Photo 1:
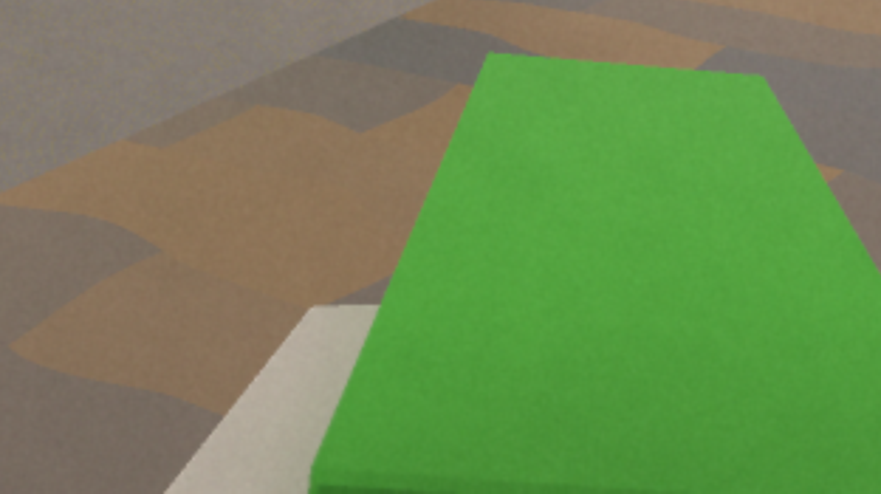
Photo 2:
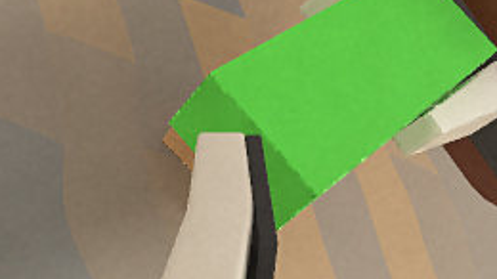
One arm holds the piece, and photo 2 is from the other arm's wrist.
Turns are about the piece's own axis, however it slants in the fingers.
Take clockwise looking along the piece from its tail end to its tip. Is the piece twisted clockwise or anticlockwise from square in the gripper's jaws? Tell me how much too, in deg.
Clockwise, 6°
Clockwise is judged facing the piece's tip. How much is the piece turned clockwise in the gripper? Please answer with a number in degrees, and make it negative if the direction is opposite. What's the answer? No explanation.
-6
